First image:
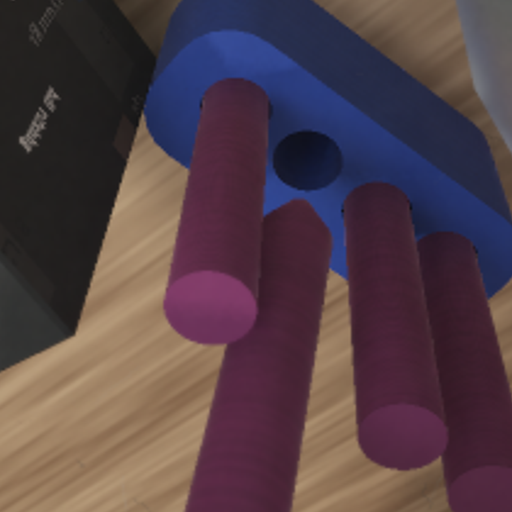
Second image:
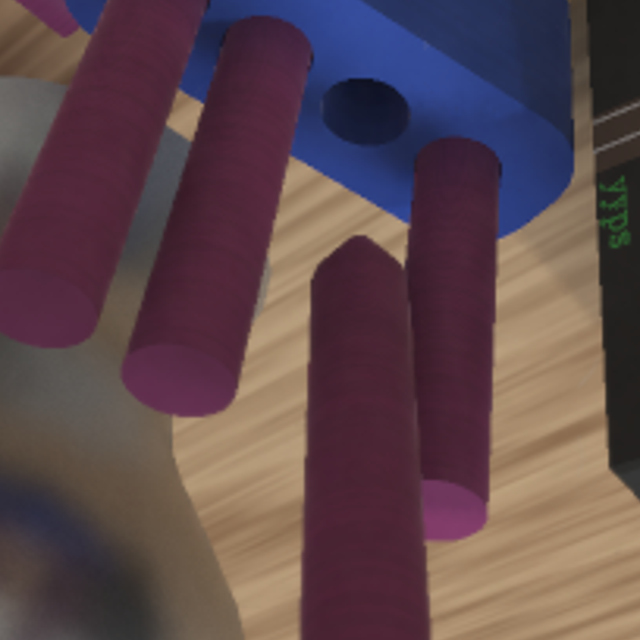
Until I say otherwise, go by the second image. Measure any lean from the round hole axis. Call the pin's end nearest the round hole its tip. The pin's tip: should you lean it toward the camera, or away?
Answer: toward
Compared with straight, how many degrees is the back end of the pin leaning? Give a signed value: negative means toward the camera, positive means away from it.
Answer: -9°
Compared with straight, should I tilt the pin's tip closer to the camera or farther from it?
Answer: Closer to the camera.
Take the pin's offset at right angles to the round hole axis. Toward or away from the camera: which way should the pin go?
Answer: Toward the camera
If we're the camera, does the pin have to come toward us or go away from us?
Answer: toward us
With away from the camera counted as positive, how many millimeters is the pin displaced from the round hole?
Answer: 3.5 mm
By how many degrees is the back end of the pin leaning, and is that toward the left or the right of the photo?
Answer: 6°, toward the right.
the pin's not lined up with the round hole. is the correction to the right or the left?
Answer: to the left
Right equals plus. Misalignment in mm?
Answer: 1.7 mm
